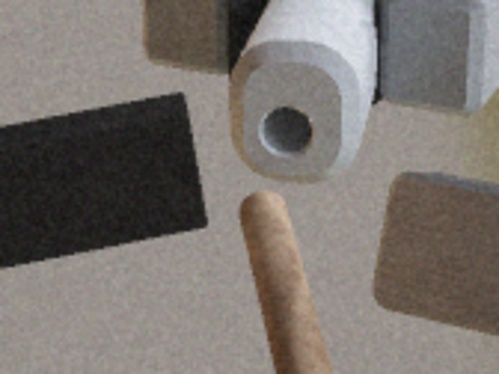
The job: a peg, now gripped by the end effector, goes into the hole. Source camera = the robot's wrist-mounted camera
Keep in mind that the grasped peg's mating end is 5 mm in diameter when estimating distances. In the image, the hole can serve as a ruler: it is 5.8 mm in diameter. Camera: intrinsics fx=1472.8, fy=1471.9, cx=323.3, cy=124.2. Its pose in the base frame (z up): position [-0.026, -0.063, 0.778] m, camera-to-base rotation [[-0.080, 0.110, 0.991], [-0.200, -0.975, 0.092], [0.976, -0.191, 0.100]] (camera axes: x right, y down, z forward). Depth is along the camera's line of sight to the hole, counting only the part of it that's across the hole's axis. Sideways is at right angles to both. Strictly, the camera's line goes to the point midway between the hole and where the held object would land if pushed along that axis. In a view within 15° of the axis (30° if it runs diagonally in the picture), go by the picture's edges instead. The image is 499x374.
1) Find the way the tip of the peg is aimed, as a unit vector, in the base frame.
[0.80, 0.60, 0.01]
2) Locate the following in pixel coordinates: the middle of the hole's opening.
(286,132)
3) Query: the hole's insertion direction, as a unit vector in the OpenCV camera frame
[0.14, -0.39, 0.91]
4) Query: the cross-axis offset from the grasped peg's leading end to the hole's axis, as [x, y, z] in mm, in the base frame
[-0.9, 1.5, 0.4]
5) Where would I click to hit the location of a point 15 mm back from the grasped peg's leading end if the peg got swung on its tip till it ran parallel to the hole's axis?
(234,276)
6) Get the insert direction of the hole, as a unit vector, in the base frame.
[0.85, 0.44, 0.30]
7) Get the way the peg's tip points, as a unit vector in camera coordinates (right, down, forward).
[-0.18, -0.49, 0.85]
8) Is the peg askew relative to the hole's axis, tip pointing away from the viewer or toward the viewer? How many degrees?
0°
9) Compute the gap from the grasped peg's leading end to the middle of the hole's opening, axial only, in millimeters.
16 mm
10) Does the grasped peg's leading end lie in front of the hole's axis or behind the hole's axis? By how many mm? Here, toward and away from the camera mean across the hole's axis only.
Behind, 2 mm
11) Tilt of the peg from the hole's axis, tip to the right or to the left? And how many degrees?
Left, 19°
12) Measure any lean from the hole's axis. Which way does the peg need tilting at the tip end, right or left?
Right
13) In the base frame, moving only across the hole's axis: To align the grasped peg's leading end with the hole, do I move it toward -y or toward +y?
+y
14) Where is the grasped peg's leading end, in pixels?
(261,207)
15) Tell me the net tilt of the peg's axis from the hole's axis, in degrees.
19°
